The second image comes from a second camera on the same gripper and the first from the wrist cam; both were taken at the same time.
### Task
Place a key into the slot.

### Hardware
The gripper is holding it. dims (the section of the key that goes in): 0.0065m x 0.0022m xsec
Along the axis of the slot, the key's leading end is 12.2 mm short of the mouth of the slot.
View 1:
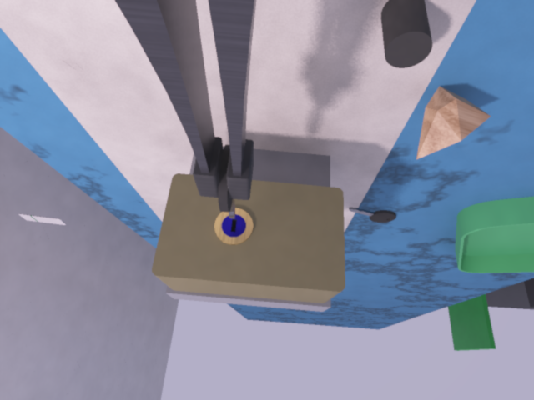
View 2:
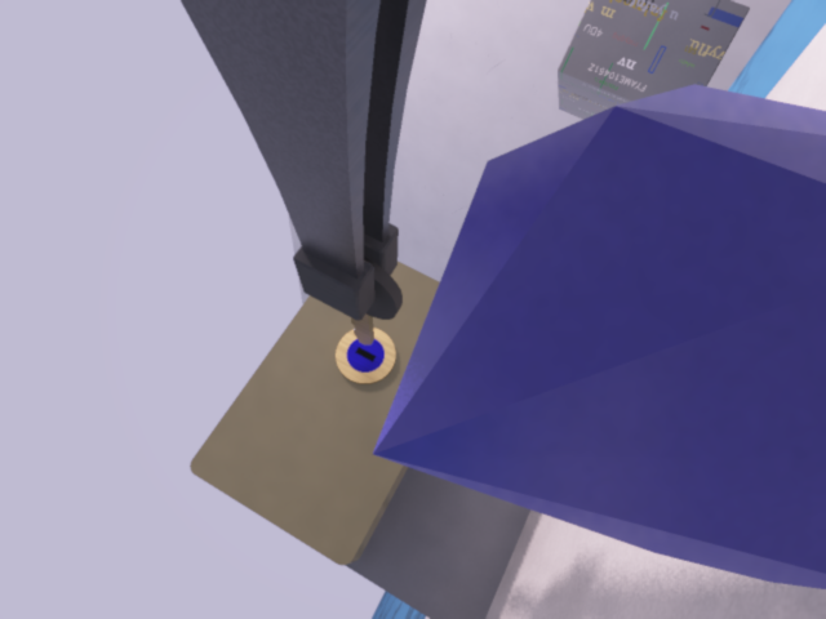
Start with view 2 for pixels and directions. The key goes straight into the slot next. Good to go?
Yes. It's lined up and straight, so guide it straight in.
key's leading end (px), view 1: x=232, y=216
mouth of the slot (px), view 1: x=233, y=225
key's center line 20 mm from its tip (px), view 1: x=230, y=199
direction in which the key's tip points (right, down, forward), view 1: [-0.05, 0.42, 0.91]
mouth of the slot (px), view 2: x=365, y=354
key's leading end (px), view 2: x=363, y=340
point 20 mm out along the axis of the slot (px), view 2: x=362, y=331
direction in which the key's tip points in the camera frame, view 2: [-0.04, 0.42, 0.91]
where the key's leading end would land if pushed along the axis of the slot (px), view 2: x=365, y=354
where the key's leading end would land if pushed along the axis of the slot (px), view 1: x=233, y=225
